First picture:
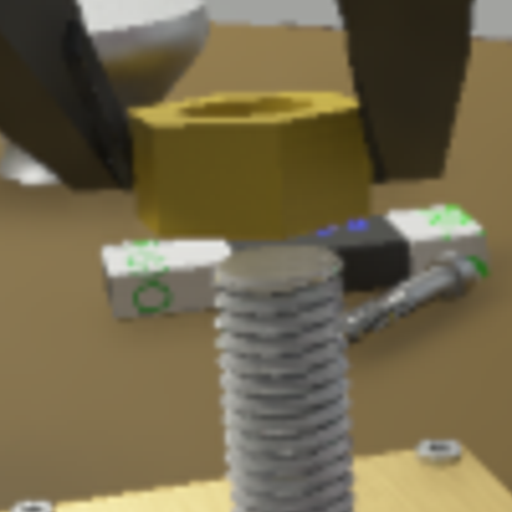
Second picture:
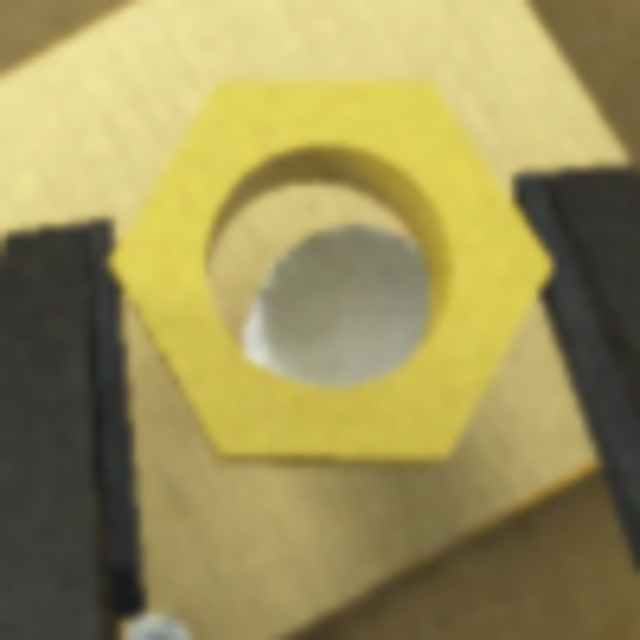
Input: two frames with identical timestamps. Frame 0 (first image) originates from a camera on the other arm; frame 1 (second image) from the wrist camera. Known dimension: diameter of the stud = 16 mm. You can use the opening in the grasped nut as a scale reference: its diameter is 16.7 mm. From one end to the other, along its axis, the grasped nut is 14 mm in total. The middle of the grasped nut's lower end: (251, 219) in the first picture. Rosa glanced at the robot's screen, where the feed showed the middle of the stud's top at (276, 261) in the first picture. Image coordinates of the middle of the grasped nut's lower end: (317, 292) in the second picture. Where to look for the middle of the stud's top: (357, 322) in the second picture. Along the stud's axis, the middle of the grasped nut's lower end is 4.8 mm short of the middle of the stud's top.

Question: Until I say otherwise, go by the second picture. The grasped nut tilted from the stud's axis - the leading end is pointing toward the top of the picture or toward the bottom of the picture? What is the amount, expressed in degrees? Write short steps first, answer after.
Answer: Leading end at (317, 292)
10 mm back along its center line: (325, 271)
If it were straight, that would be at (325, 282)
The difference has a component of 10.8 px toward the top of the picture
At about 14.38 px/mm, that's 10.8 / 14.38 = 0.8 mm
Its tail end leans asin(0.8 / 10) = 5° that way, so its leading end points toward the bottom of the picture
Answer: 5° down

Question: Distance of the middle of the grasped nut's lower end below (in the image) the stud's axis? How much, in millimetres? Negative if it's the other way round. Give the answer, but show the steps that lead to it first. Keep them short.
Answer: Leading end at (317, 292), stud at (357, 322)
Gap along the axis ≈ 4.8 mm
Pushed straight on, it lands at (313, 296)
Its miss has a component of 26.4 px toward the top of the picture
Scale that way ≈ 12.98 px/mm
Offset = 26.4 / 12.98 = 2.0 mm
Answer: -2.0
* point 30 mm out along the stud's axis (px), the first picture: (259, 13)
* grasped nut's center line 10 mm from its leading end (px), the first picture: (246, 137)
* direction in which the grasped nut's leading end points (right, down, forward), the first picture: [0.08, 0.97, 0.23]
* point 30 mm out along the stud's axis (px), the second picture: (397, 295)
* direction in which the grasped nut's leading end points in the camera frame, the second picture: [0.11, 0.28, 0.95]
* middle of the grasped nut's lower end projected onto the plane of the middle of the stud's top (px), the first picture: (253, 256)

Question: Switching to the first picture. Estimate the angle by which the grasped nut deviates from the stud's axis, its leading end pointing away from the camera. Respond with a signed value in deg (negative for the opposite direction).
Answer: -4

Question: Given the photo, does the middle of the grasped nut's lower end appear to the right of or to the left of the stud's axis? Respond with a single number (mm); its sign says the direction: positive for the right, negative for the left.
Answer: -2.7

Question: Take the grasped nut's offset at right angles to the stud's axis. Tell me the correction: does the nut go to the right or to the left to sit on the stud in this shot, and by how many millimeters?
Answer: To the right, 2.7 millimeters
